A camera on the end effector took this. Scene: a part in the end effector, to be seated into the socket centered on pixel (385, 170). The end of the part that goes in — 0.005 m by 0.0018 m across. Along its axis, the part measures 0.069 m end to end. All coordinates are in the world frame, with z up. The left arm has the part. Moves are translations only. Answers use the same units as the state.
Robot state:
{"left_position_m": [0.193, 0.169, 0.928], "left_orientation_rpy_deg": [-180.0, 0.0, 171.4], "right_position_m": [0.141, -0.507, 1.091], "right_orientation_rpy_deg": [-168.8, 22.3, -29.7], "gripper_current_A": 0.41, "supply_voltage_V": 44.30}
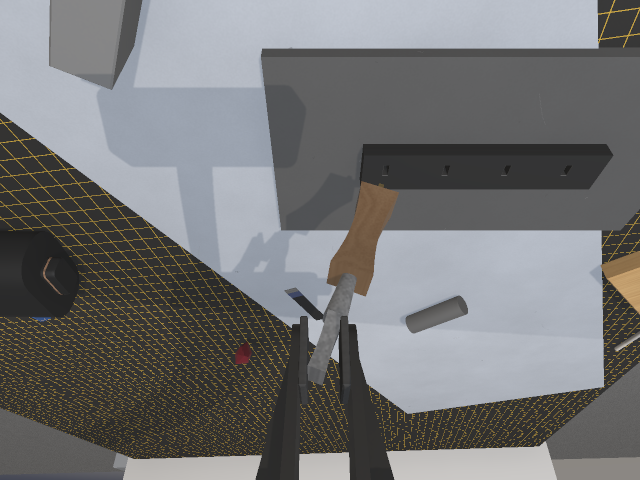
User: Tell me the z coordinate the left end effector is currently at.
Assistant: 0.928

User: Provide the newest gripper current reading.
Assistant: 0.41 A

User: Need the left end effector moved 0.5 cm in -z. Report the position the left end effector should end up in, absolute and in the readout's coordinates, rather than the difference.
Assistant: [0.193, 0.169, 0.923]
